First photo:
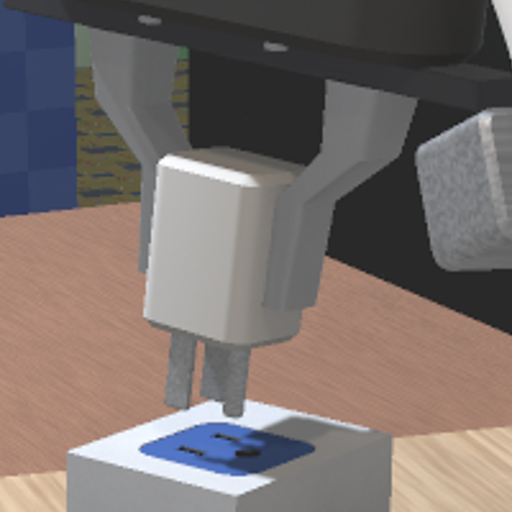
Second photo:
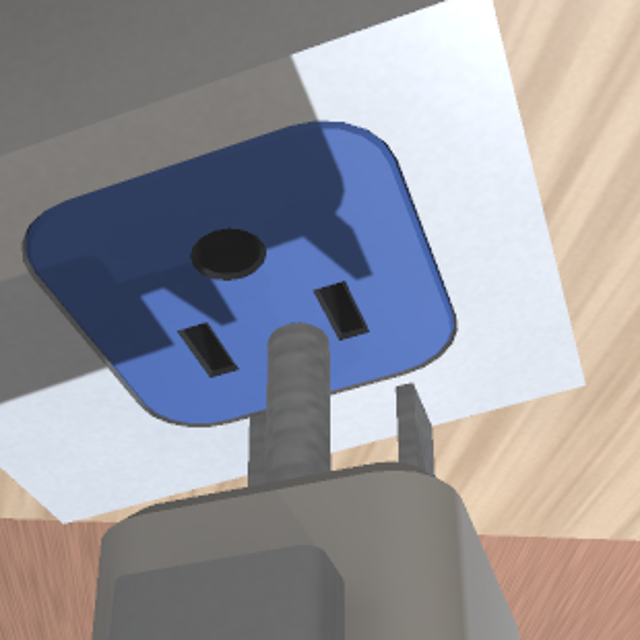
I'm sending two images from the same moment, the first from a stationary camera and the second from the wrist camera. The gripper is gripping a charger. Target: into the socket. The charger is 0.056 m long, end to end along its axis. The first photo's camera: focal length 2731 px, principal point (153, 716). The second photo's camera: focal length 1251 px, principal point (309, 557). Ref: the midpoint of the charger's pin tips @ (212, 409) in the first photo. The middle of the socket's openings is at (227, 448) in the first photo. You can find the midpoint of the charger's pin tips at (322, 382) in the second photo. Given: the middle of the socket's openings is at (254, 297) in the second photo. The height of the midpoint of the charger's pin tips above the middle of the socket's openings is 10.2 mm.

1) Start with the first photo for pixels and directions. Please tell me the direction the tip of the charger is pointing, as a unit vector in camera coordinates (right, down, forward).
[-0.10, 0.92, 0.37]
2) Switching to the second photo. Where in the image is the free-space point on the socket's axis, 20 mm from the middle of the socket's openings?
(274, 497)
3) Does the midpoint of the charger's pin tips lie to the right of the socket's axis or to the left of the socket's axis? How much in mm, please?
5 mm right
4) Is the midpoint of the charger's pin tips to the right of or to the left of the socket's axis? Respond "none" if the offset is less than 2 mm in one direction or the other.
Right
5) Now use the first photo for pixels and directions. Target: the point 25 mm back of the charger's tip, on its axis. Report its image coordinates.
(224, 300)
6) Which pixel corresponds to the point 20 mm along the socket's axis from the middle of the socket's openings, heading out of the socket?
(227, 362)
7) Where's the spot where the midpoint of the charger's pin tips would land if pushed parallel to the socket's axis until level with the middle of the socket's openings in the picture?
(212, 453)
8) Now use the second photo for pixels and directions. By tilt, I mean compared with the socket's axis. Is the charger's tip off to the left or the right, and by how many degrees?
The right, 6°
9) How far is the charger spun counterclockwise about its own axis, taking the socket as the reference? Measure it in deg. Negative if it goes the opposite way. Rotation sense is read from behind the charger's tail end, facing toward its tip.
0
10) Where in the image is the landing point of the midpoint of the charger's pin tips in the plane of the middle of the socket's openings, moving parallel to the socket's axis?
(310, 284)
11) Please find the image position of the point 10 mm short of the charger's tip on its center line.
(323, 486)
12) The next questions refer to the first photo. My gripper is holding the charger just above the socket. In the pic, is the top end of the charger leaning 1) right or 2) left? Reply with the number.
1
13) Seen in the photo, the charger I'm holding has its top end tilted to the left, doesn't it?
No
